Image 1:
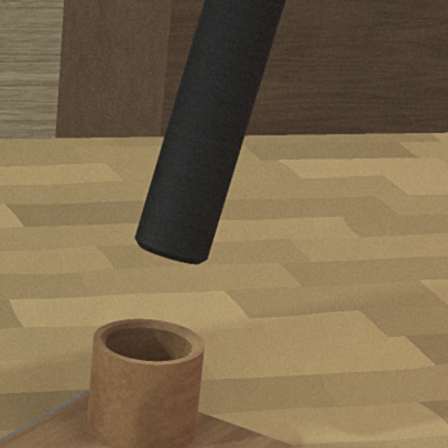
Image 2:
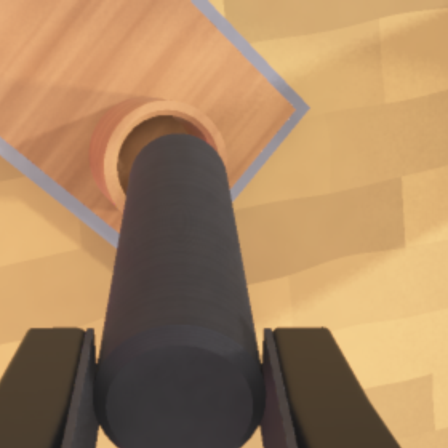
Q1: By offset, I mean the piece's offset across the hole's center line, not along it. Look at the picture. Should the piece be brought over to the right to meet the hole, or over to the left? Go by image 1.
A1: left
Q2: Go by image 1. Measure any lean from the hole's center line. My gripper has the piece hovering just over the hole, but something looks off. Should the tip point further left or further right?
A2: Further right.
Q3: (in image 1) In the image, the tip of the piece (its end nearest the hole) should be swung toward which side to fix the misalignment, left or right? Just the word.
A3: right
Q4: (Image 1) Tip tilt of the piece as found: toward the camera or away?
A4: As found, the tip is tilted 13° toward the camera.
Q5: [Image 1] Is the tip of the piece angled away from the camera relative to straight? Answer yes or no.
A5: no
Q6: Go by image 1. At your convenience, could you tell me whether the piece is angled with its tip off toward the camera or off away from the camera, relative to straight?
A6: Toward
